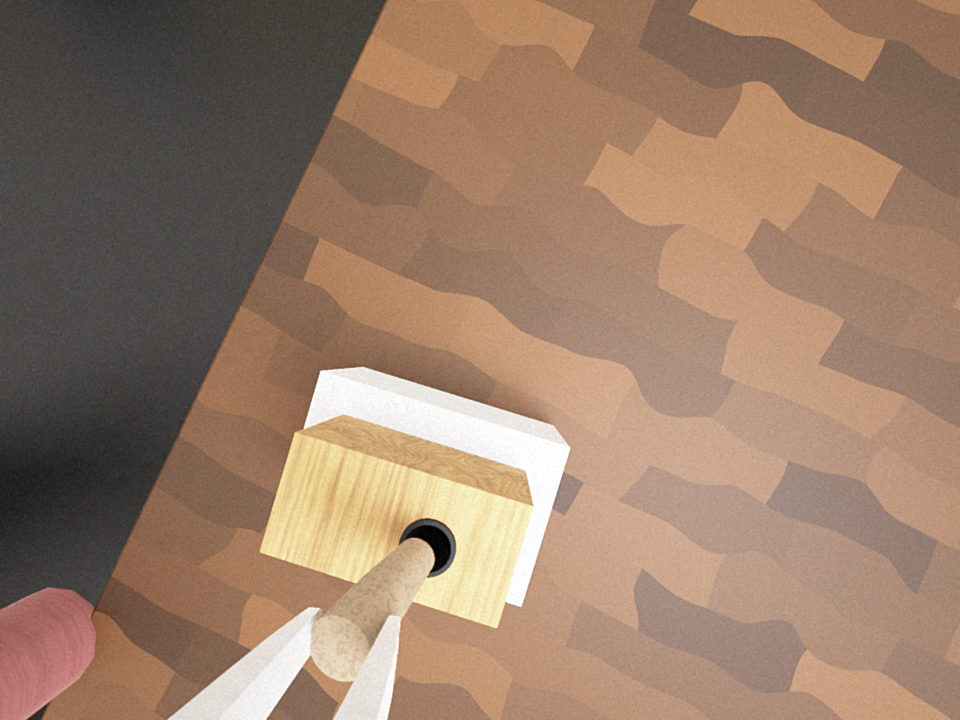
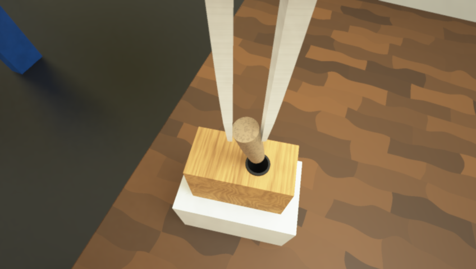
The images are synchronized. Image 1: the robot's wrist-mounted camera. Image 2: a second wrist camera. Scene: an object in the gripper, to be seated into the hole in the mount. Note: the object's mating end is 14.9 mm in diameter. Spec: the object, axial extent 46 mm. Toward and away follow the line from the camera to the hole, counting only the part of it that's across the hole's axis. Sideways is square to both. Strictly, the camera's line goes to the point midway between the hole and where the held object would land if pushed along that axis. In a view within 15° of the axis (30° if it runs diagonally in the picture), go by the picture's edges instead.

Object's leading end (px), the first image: (416, 556)
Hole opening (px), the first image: (427, 549)
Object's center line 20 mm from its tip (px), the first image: (388, 589)
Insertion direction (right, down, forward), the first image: [0.04, -0.01, 1.00]
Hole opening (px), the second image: (257, 163)
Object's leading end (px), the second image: (256, 155)
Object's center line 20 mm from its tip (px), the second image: (252, 145)
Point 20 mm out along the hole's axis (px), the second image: (260, 151)
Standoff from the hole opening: 10.8 mm
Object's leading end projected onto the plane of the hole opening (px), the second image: (255, 161)
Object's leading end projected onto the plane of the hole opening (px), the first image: (421, 544)

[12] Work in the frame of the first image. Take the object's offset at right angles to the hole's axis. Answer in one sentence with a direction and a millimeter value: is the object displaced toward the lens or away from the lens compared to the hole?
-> It is displaced 0.8 mm toward the lens.

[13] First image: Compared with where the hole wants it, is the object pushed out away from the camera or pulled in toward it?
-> Pulled in

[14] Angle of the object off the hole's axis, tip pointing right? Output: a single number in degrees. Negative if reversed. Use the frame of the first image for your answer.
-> 10

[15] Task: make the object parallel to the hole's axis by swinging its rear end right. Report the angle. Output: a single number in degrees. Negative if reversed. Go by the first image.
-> 10

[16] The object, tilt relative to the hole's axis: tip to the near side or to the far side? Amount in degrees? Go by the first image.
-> 11° to the near side

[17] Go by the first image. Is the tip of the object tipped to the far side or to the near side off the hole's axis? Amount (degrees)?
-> 11° to the near side
